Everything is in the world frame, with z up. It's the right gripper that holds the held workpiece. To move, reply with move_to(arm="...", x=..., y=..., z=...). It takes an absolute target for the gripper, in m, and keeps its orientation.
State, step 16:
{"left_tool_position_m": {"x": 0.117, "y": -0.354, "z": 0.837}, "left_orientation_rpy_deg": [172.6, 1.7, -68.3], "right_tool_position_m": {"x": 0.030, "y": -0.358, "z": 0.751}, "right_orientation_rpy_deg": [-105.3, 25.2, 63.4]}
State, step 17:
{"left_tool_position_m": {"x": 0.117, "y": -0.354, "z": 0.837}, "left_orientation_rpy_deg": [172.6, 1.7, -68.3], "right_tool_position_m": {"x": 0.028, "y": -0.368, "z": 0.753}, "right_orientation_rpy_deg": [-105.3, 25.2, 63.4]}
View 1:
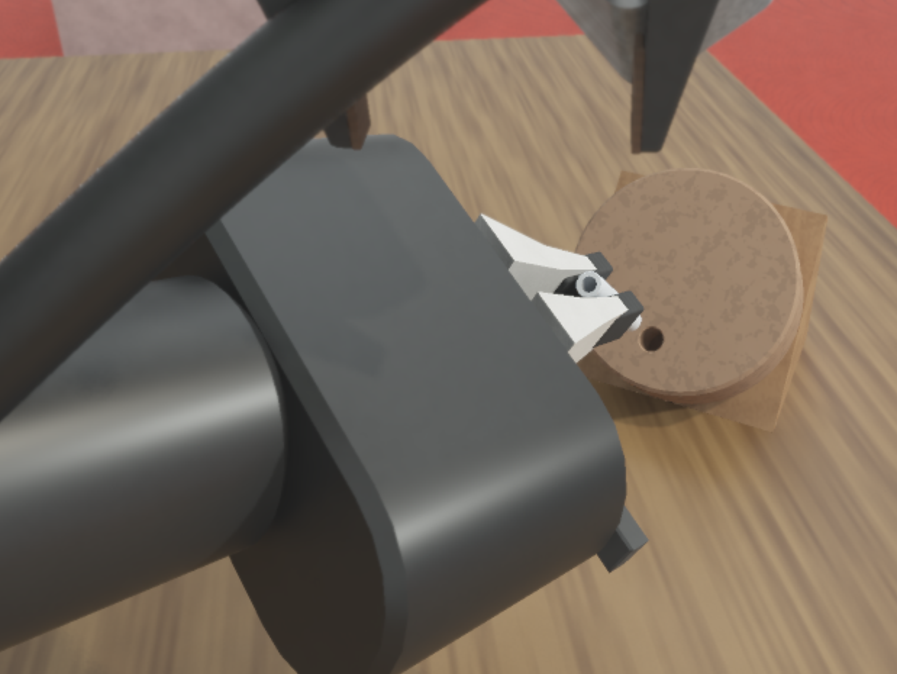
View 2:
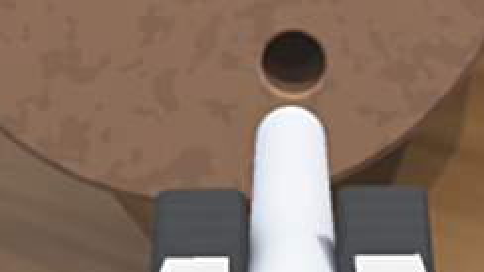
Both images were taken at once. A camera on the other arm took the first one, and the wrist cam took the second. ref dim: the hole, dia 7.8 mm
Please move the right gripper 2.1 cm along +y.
move_to(arm="right", x=0.028, y=-0.347, z=0.753)

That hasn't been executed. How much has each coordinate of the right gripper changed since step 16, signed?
{"x": -0.002, "y": -0.010, "z": 0.002}
